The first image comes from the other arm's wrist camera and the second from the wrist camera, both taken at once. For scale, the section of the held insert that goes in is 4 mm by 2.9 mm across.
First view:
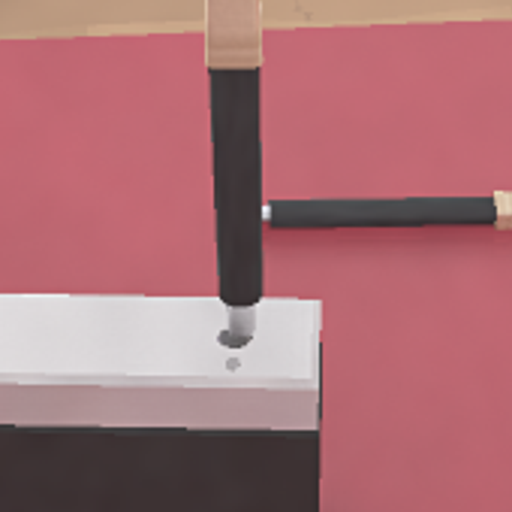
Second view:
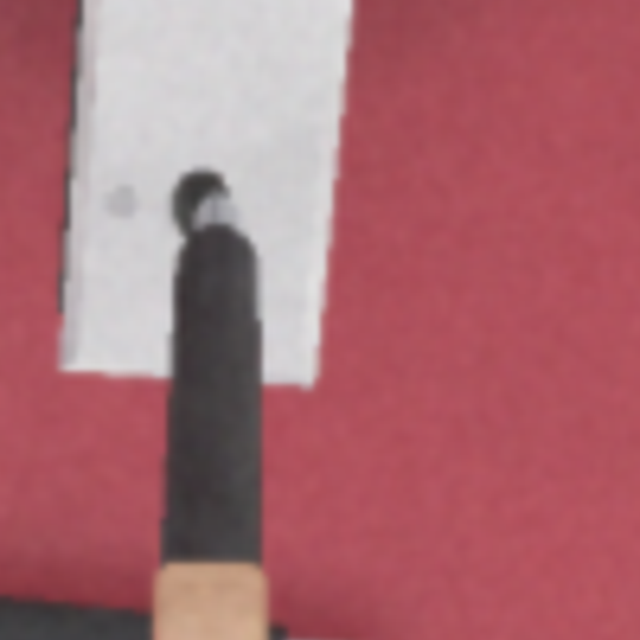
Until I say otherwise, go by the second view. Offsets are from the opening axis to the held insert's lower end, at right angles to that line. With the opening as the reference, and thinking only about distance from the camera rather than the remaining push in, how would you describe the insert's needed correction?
Closer to the camera
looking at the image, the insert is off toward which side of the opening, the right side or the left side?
the right side
